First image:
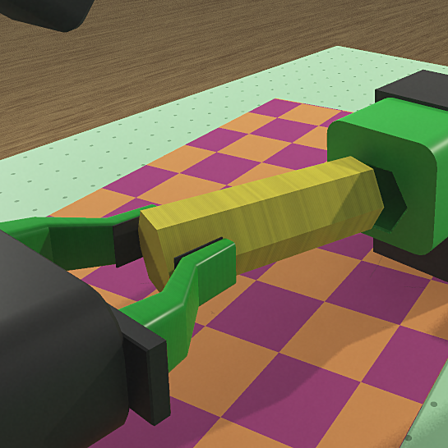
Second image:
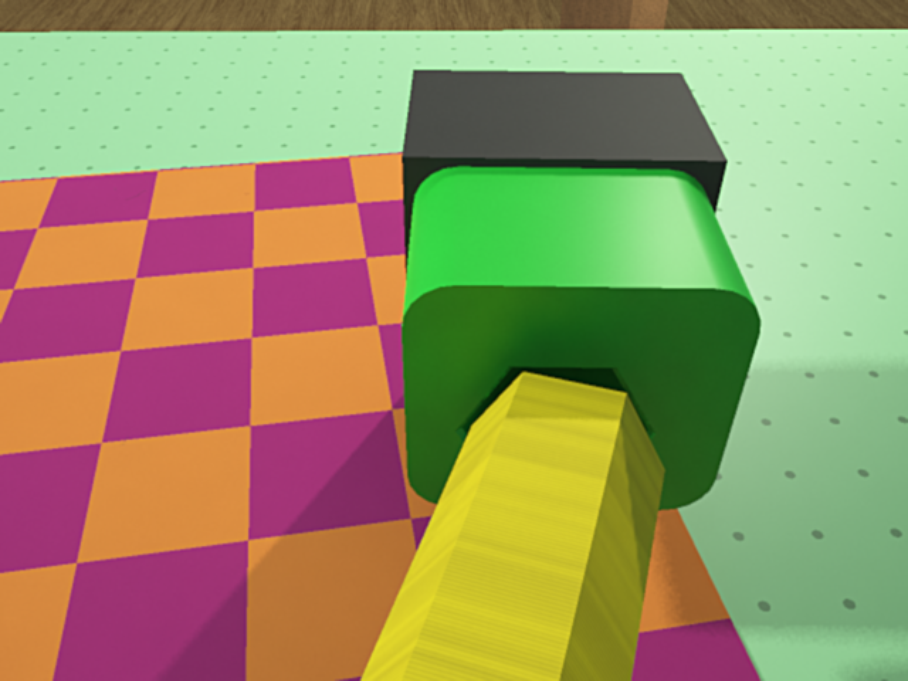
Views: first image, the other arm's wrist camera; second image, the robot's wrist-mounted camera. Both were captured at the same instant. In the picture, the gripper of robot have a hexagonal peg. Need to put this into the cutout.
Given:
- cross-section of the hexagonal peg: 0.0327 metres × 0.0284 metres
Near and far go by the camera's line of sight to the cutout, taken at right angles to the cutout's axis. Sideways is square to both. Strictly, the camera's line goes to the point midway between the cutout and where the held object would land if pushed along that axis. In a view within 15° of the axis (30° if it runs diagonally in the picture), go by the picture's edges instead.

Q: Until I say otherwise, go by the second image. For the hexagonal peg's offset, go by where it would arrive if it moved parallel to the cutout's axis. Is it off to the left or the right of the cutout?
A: right

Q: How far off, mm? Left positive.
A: -1.5 mm

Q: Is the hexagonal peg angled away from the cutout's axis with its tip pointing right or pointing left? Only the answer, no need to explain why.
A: right

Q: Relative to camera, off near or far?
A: Near

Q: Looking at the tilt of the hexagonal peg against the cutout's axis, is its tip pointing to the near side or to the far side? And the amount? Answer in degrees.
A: 5° to the far side

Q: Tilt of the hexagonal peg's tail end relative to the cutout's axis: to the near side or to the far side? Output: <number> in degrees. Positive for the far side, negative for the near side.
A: -5

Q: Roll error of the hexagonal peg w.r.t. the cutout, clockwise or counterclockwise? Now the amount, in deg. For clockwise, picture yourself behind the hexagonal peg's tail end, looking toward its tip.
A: 0°
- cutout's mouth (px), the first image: [374, 197]
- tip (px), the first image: [361, 192]
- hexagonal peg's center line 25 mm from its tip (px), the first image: [311, 207]
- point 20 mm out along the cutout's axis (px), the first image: [346, 214]
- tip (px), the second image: [565, 447]
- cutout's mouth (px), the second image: [555, 432]
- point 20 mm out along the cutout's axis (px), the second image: [565, 520]
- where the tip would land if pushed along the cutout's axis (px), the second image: [560, 405]
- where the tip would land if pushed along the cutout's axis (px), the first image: [375, 183]

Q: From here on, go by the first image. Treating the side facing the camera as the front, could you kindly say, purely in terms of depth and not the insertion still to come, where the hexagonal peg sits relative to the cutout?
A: In front of it

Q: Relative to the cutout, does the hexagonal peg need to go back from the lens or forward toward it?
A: Back from the lens, 4.8 mm.

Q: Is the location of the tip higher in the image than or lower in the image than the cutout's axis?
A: higher

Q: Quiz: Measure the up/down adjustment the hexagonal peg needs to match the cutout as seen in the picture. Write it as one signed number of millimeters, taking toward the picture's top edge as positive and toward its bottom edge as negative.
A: -5.0 mm
